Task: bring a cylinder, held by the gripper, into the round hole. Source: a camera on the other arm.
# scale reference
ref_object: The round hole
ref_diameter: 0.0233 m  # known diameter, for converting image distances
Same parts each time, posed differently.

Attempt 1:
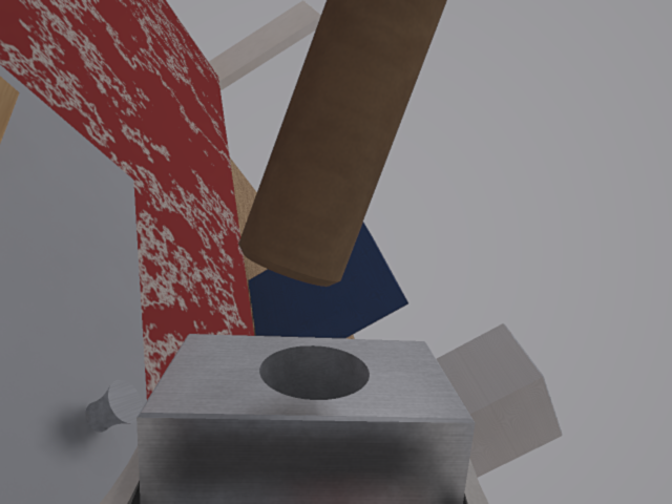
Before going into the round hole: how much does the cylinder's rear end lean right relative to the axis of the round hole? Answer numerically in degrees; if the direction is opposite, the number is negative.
18
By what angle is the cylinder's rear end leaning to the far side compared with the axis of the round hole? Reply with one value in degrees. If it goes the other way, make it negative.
8
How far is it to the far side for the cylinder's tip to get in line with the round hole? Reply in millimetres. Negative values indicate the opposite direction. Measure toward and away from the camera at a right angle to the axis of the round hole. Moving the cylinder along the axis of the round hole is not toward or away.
-6
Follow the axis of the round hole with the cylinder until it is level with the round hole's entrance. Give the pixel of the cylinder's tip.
(283, 356)

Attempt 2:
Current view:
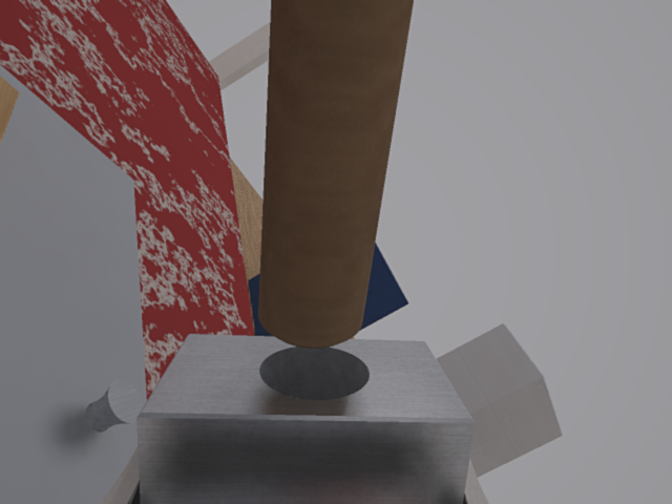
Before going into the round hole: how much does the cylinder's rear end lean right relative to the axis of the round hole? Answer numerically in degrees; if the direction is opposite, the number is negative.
2
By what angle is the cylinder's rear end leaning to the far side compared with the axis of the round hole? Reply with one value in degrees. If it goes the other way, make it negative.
-12
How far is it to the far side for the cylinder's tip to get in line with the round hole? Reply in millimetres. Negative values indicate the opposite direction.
-6
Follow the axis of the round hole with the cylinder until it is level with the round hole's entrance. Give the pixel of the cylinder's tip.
(308, 355)

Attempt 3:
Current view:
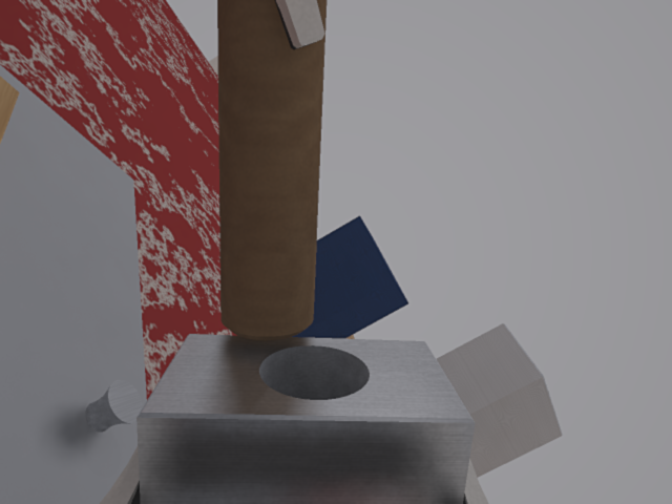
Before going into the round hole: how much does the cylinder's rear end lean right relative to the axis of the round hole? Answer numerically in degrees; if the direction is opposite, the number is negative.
-1
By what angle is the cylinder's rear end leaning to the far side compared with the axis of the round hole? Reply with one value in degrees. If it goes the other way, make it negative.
-1
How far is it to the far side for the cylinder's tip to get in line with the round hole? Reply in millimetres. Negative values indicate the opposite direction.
-20
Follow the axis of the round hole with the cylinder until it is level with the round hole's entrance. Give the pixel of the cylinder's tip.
(267, 330)

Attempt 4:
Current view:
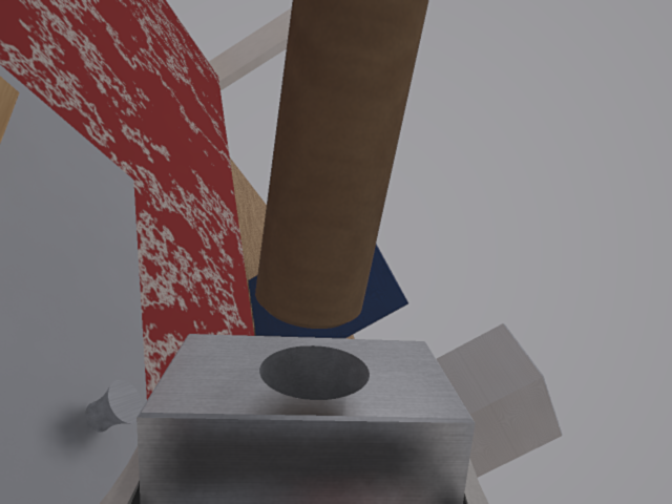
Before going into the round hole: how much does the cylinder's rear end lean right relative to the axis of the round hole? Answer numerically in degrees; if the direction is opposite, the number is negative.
6
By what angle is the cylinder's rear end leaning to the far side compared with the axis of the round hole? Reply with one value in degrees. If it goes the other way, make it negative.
-7
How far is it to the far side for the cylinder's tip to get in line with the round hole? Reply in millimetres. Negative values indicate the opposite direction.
-5
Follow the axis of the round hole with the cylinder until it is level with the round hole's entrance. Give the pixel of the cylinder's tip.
(305, 359)

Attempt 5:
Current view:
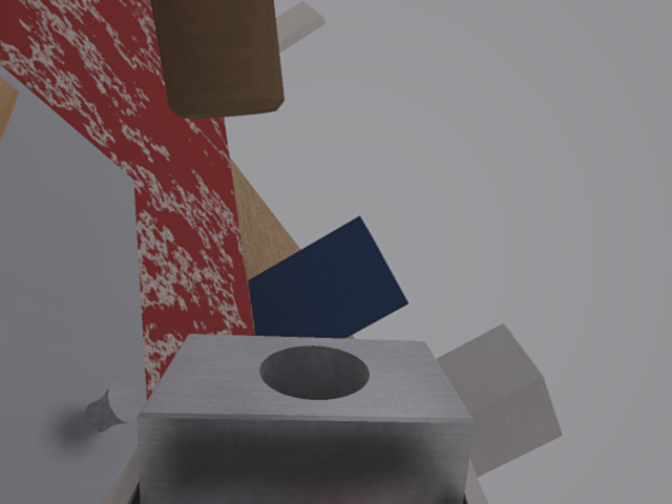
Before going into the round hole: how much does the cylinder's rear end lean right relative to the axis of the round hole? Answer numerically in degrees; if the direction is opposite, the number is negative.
-9
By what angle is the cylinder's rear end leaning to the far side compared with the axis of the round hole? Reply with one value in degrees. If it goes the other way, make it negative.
-1
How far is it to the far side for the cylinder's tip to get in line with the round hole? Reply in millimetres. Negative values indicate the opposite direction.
-11
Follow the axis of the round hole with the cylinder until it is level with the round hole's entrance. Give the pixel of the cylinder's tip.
(227, 346)

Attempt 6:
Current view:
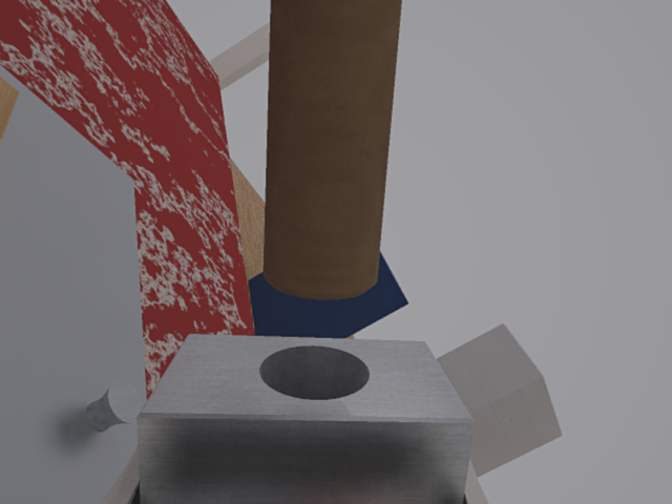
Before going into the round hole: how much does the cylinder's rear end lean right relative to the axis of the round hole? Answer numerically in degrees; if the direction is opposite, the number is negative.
0
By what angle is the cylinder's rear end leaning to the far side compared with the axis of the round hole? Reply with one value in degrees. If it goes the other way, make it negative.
0
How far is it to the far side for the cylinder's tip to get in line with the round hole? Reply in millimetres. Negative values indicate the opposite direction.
0
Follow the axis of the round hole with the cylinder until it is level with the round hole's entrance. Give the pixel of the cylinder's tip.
(314, 369)

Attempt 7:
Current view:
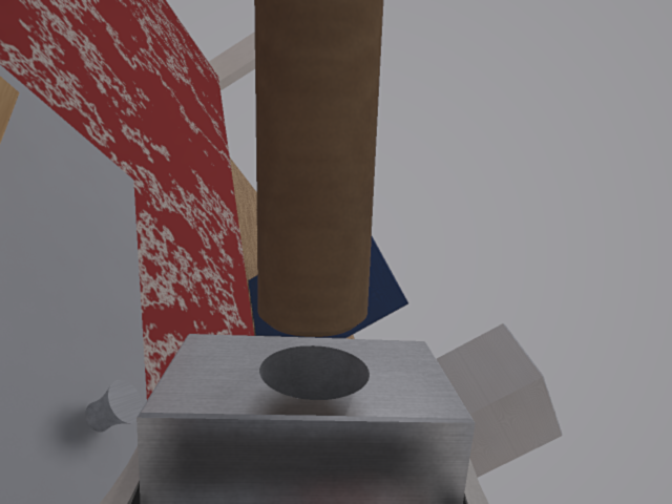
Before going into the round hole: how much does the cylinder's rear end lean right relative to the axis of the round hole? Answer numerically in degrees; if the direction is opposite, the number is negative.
-2
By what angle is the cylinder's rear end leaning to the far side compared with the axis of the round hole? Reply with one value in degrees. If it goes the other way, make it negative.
-1
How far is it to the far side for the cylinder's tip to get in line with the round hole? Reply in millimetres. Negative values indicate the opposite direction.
-2
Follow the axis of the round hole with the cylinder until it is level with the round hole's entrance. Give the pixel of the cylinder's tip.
(310, 364)
